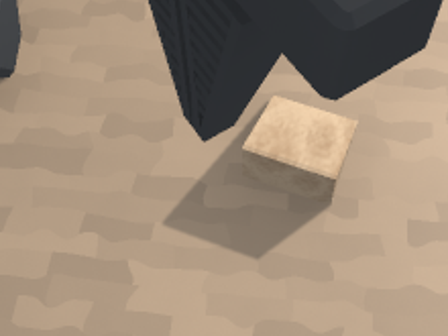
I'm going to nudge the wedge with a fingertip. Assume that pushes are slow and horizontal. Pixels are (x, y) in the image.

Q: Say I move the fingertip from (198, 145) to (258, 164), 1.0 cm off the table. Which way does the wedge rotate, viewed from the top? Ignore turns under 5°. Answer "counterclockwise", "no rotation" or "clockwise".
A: counterclockwise
